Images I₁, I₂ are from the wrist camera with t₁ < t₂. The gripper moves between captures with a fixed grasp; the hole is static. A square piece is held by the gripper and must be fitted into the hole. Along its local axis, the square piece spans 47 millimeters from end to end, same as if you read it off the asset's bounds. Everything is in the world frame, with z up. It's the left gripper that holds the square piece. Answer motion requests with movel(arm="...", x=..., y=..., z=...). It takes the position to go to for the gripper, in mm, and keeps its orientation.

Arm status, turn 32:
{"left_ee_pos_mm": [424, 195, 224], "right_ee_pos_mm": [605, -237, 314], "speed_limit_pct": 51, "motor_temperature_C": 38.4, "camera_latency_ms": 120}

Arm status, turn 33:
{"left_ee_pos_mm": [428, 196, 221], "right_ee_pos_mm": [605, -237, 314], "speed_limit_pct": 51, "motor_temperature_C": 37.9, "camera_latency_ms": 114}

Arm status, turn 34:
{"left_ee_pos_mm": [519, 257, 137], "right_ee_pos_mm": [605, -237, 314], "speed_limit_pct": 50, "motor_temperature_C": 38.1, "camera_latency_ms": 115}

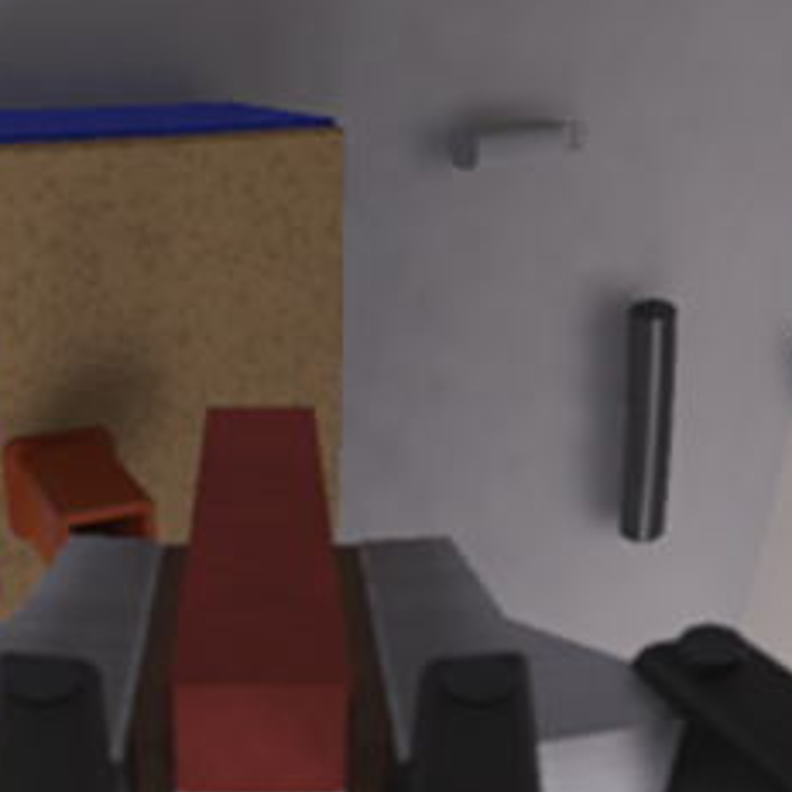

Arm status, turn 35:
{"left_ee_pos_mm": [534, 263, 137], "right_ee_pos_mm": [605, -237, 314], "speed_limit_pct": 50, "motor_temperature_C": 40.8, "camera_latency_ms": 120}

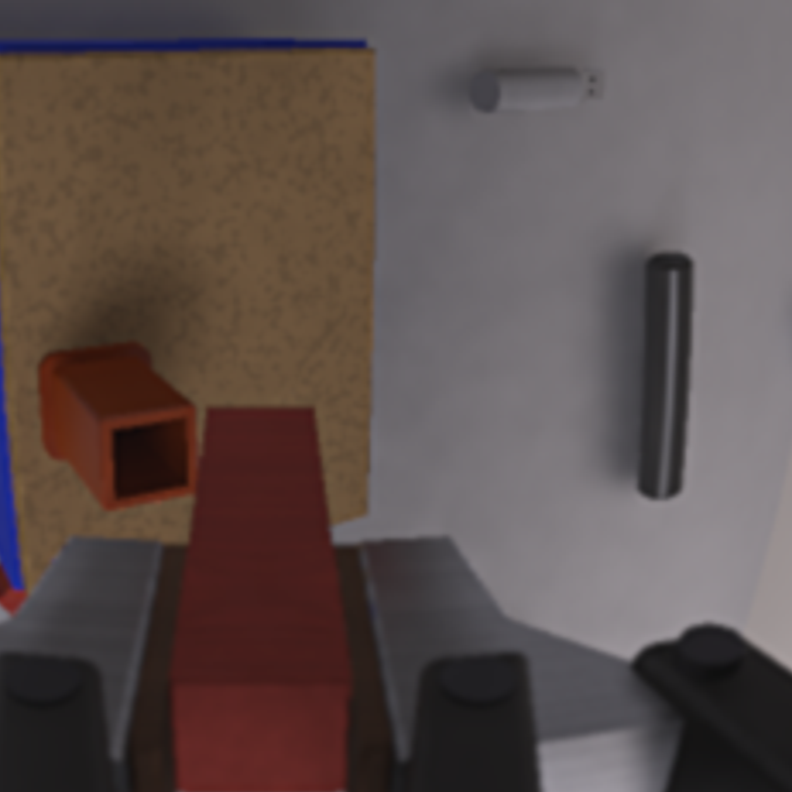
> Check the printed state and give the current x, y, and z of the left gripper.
[534, 263, 137]
